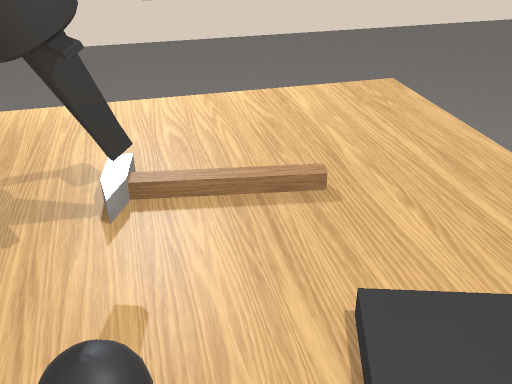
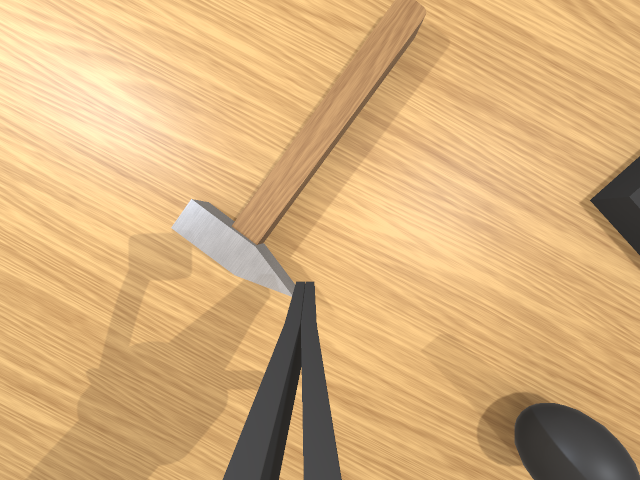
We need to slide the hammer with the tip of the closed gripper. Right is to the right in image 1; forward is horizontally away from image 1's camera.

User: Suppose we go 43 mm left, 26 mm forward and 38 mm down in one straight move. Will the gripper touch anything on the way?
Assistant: No
